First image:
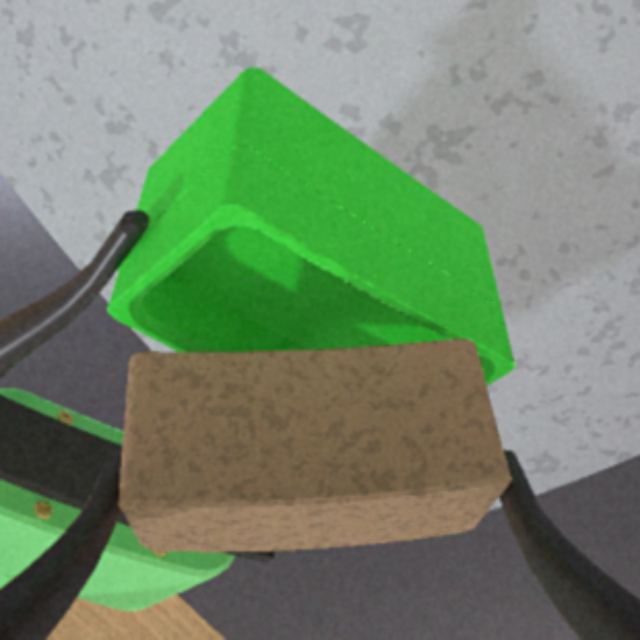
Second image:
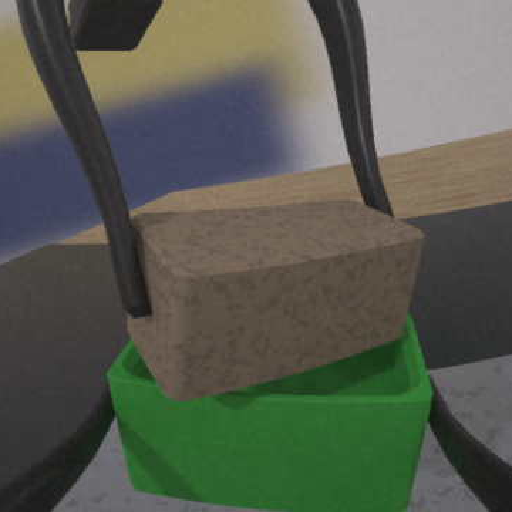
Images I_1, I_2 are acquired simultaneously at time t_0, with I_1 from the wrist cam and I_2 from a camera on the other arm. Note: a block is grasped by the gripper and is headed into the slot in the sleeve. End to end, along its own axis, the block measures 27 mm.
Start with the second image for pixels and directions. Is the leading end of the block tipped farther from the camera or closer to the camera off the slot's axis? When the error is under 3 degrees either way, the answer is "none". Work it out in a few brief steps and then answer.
If it were straight, the block would be seen about 57° from end-on
It's seen about 57° from end-on
Its rear end leans 57 - 57 = 0°
Answer: none
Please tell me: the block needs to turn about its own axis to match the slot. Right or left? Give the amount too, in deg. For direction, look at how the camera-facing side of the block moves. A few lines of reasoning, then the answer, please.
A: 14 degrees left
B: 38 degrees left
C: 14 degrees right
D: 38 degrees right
Across its leading end, its midline runs from [147, 362] to [365, 313]
Matched to the slot, that would run from [147, 314] to [397, 353]
So it's rolled about 38° right
Answer: B
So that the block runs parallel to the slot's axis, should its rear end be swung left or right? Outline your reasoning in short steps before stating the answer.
Leading end at [270, 339]
20 mm back along its center line: [282, 260]
If it were straight, that would be at [270, 258]
The difference has a component of 12.0 px right
At about 4.86 px/mm, that's 12.0 / 4.86 = 2.5 mm
Its rear end leans asin(2.5 / 20) = 7° that way, so its leading end points left
Answer: left
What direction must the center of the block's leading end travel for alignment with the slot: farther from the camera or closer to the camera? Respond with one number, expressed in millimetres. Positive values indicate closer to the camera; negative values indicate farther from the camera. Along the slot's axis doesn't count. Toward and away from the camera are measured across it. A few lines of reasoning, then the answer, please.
The second image: leading end at [270, 339], slot at [273, 348]
The first image: leading end at [302, 386], slot at [320, 350]
Let g be the gap along the axis, d the offset away from the second image's camera, and s the offset to the right in the second image
s ≈ -0.6 mm
In the second image it looks 2.1 mm out along the axis: 0.83 g + 0.56 d = 2.1
In the first image it looks 6.6 mm out along the axis: 0.81 g - 0.48 d + 0.33 s = 6.6
Solving: g = 5.7 mm, d = -4.6 mm
Answer: -4.6
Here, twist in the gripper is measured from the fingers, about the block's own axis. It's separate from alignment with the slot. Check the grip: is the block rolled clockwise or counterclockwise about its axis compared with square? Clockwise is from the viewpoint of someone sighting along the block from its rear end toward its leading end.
clockwise
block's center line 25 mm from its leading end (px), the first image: [314, 515]
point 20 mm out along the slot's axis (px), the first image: [320, 446]
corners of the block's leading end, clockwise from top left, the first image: [132, 350], [472, 336], [444, 405], [151, 418]
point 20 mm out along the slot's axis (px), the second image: [272, 273]
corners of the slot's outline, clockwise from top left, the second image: [167, 307], [397, 318], [414, 389], [125, 370]
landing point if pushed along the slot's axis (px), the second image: [270, 359]
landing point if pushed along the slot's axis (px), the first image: [303, 361]
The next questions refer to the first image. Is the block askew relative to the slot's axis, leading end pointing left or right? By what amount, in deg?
left, 5 degrees
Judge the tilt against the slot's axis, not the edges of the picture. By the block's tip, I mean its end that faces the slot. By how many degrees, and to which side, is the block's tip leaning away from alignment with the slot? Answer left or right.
5 degrees, left
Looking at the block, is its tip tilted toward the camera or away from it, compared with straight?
toward
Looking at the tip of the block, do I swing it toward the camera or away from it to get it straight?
Away
